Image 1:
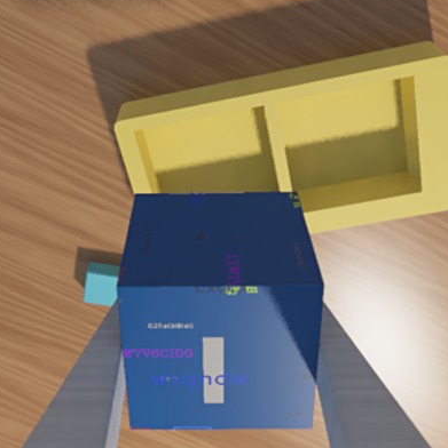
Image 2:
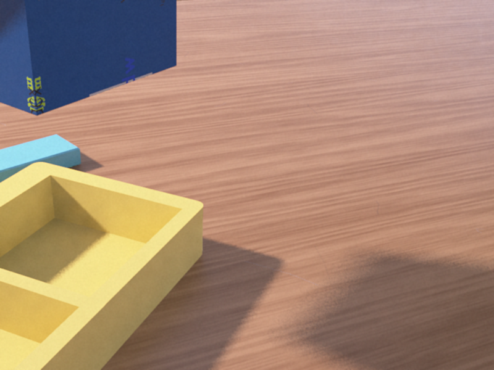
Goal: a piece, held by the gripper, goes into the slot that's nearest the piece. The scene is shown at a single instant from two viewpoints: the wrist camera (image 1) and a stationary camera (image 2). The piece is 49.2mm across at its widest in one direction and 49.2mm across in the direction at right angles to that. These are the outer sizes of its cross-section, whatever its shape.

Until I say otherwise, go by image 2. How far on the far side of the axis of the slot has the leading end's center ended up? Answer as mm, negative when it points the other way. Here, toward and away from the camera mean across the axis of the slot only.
1

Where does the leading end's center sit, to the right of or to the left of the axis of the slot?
Left

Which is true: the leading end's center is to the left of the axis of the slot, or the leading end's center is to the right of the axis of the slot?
Left

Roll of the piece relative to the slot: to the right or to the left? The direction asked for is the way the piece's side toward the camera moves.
Left
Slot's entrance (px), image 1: (211, 175)
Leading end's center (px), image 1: (216, 257)
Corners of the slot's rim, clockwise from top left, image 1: (133, 131), (264, 105), (285, 216), (164, 237)
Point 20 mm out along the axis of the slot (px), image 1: (212, 202)
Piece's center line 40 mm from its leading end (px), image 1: (220, 358)
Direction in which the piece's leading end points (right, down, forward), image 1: [0.01, -0.39, 0.92]
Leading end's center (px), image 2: (47, 67)
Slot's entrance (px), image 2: (67, 227)
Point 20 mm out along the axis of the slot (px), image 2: (61, 168)
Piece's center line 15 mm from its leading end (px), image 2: (42, 12)
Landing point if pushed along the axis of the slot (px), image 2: (62, 226)
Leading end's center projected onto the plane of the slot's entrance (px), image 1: (213, 178)

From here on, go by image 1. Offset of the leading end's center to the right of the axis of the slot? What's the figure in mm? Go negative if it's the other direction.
1
